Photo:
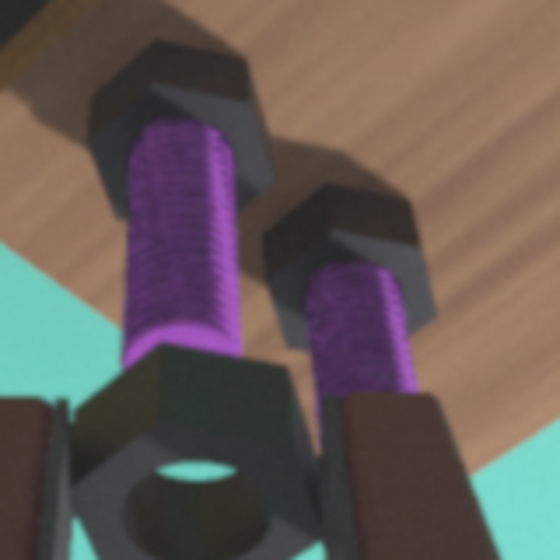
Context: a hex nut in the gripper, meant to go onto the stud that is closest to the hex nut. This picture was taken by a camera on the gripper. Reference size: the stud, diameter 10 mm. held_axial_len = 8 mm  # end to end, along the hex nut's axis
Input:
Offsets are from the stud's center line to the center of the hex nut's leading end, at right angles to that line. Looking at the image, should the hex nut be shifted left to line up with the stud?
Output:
Yes
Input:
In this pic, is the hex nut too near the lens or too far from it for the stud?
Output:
Too near
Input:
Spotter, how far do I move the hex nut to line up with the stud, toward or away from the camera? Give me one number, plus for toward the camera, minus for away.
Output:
-3.1 mm
